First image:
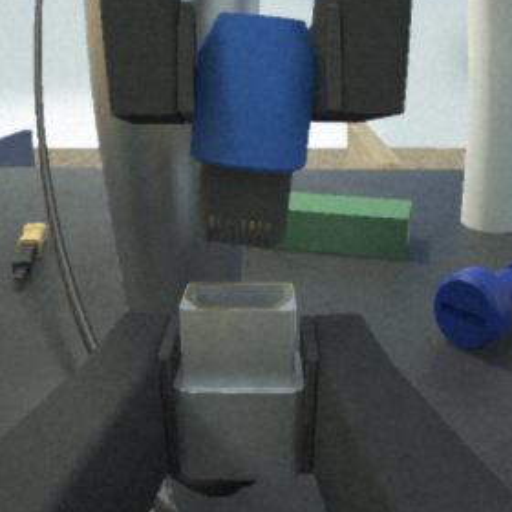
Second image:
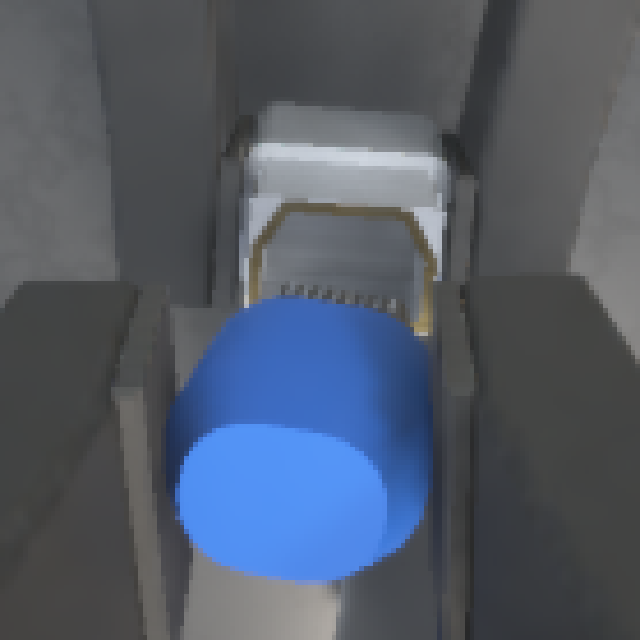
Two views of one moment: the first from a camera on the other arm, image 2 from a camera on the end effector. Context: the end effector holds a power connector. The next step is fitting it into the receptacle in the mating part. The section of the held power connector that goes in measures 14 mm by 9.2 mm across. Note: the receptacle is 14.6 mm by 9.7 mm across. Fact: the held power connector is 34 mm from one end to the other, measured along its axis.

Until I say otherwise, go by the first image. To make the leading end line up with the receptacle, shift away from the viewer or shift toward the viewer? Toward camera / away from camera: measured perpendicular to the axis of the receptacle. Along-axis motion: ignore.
toward
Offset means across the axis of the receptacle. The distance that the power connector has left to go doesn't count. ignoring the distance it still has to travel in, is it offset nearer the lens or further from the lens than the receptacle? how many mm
further from the lens, 4 mm
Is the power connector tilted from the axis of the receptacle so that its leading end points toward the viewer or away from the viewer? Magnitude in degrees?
away, 5 degrees
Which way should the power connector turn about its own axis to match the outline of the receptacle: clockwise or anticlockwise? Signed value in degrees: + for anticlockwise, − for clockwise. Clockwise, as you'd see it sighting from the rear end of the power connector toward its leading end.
3
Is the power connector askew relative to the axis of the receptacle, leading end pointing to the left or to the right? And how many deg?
left, 6 degrees
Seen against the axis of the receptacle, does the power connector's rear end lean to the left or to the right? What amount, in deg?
right, 6 degrees
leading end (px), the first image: [240, 235]
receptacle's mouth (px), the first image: [238, 295]
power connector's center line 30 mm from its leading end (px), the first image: [259, 43]
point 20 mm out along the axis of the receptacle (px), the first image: [237, 167]
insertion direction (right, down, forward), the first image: [0.00, 0.99, 0.12]
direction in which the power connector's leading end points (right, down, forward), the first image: [-0.10, 0.98, 0.20]
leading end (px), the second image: [337, 341]
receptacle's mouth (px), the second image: [343, 267]
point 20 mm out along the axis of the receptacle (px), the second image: [342, 353]
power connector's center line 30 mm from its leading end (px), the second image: [289, 480]
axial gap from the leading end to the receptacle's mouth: 0.009 m
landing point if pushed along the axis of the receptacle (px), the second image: [338, 304]
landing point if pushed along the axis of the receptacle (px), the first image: [241, 287]
